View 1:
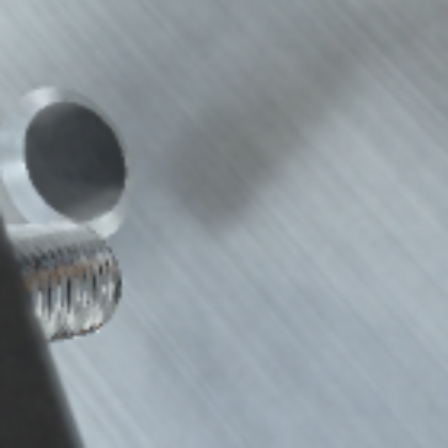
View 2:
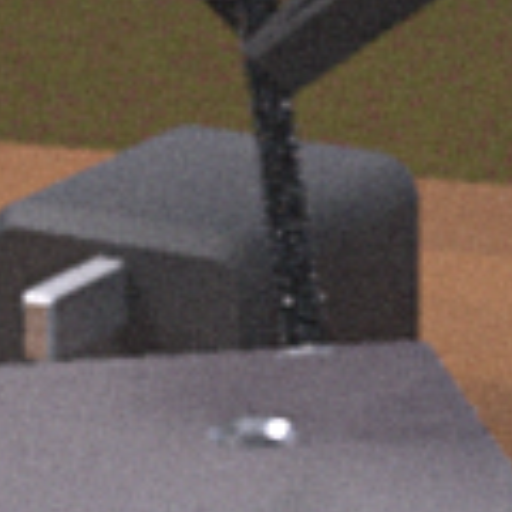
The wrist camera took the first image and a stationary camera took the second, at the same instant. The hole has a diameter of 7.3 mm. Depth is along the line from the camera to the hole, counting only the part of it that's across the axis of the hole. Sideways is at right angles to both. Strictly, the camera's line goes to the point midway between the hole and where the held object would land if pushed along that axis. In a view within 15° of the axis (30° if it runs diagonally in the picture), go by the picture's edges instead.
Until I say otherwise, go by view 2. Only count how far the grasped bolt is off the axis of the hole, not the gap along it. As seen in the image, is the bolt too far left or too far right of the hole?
Too far right
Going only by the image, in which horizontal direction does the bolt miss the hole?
Rightward
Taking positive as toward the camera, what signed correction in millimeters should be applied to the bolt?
+2.3 mm
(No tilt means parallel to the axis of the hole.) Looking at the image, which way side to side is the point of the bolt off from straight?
Right
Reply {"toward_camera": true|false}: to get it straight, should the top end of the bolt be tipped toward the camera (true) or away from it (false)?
{"toward_camera": true}
